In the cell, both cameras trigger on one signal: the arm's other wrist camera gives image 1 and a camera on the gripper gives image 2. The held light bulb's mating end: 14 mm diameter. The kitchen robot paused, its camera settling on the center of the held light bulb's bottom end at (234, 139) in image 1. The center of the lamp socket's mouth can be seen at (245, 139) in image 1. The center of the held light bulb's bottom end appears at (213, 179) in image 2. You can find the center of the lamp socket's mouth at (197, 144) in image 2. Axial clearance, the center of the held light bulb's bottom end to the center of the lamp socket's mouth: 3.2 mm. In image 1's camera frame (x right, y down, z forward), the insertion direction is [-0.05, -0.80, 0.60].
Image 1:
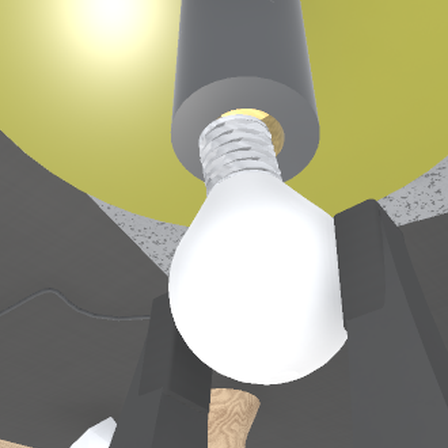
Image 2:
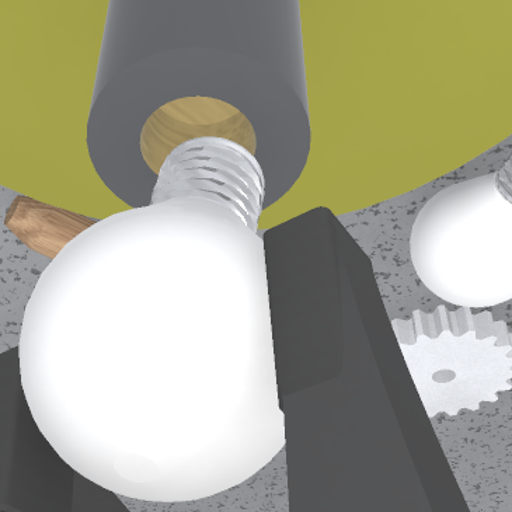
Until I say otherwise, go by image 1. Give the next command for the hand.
Tilt the held light bulb's back end 8 degrees left and 6 degrees to the near side, pivoting on its leading end. Shift the held light bulb 2.3 mm right and 3.1 mm to the far side. Then slide it straight in.

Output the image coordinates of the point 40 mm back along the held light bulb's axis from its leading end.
(275, 333)

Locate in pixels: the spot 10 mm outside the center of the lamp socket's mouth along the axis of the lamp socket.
(247, 176)

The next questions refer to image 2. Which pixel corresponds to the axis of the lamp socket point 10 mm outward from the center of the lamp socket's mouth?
(195, 196)

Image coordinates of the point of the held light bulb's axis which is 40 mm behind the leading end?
(151, 410)

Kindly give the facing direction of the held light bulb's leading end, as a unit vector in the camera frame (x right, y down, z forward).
[0.19, -0.66, 0.73]

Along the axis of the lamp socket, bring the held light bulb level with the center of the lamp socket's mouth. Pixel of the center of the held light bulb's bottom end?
(213, 163)

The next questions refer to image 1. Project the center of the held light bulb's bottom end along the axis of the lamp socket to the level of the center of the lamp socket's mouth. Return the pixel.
(234, 127)
